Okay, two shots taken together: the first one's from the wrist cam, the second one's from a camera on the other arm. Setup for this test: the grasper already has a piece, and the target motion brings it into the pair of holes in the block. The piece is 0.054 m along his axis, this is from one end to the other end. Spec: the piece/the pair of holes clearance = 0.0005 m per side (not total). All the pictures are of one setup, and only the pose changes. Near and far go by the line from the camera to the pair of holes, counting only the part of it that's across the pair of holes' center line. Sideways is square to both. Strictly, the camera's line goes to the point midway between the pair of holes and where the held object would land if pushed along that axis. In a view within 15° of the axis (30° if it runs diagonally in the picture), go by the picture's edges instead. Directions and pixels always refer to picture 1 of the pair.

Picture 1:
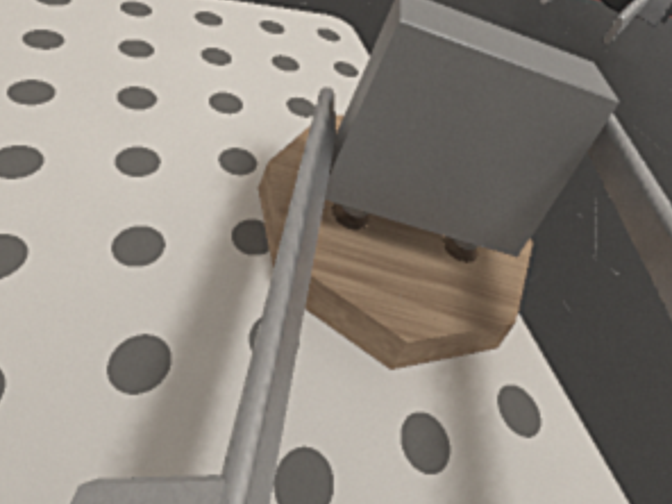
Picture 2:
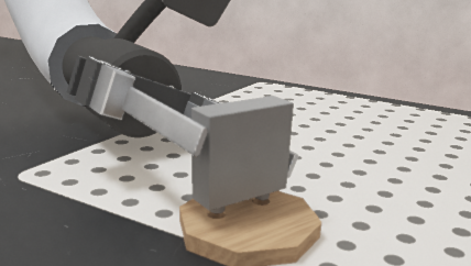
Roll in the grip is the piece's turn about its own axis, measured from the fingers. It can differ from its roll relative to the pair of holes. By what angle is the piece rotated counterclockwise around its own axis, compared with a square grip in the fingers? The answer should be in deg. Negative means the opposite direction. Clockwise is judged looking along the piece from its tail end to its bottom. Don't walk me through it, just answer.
-0.1
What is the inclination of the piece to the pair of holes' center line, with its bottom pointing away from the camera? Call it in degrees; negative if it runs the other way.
-0.2
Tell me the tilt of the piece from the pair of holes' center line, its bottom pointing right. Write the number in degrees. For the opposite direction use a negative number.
0.0
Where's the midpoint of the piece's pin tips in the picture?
(410, 222)

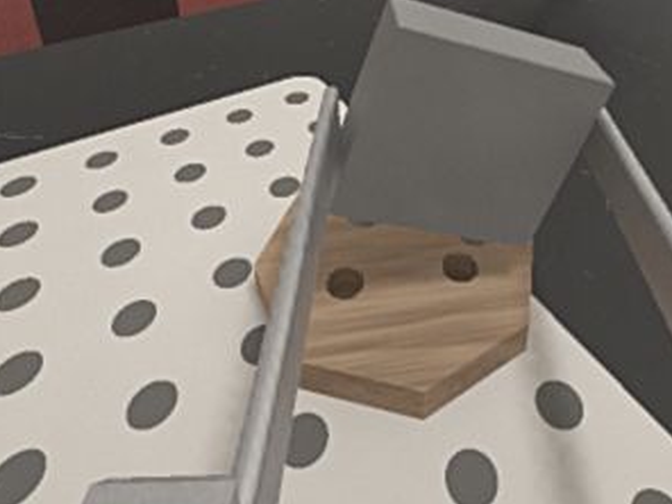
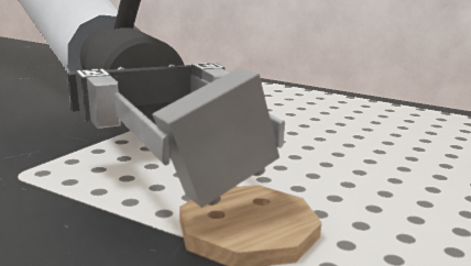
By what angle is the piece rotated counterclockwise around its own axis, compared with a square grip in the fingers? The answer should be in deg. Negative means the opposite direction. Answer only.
+7.2
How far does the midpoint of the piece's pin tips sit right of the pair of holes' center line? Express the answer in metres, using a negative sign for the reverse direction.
+0.0032
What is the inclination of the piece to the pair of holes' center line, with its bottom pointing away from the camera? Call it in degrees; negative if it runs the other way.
-2.3
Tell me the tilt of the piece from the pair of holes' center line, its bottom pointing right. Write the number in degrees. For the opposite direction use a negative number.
-19.7
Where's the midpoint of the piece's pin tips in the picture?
(416, 226)
